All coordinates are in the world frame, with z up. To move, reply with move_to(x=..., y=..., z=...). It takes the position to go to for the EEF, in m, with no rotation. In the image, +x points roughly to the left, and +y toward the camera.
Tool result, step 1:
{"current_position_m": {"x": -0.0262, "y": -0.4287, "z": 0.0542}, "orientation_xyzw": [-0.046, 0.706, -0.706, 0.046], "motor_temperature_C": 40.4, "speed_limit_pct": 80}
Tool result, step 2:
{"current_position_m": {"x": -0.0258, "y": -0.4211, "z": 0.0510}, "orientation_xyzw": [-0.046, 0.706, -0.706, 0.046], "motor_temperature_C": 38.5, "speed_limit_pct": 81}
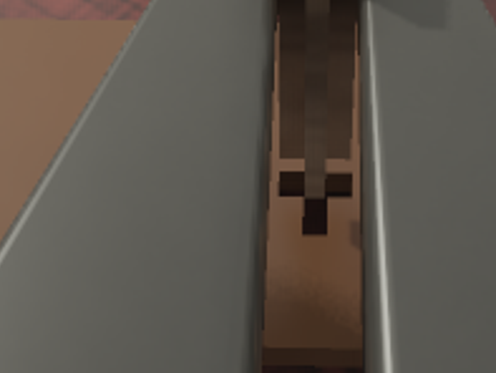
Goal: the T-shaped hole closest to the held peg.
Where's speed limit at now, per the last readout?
81%

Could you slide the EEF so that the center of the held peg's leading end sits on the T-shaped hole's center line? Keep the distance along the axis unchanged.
move_to(x=-0.0259, y=-0.4211, z=0.0510)

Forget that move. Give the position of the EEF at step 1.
{"x": -0.0262, "y": -0.4287, "z": 0.0542}

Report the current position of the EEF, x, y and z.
{"x": -0.0258, "y": -0.4211, "z": 0.0510}

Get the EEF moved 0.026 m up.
move_to(x=-0.0258, y=-0.4211, z=0.0770)
